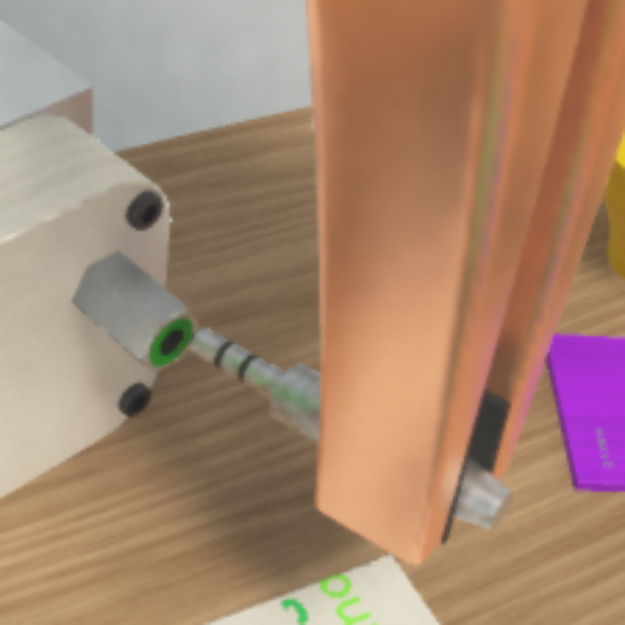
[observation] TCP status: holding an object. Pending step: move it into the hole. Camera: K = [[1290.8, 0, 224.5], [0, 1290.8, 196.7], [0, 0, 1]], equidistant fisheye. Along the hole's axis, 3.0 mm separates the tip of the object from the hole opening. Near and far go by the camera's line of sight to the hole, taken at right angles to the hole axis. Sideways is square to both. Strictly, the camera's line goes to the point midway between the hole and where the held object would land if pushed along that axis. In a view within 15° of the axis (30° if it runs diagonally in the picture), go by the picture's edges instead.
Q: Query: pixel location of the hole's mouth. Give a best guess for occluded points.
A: [171, 342]
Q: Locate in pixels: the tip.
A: [196, 338]
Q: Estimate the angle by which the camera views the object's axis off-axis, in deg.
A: 62
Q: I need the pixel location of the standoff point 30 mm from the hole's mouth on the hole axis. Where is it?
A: [348, 489]
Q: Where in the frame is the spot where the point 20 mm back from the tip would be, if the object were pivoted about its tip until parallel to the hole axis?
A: [314, 435]
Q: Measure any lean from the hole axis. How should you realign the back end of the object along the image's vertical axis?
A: Tilt it down
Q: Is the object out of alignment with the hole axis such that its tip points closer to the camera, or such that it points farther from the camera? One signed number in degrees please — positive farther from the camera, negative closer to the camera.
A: -1
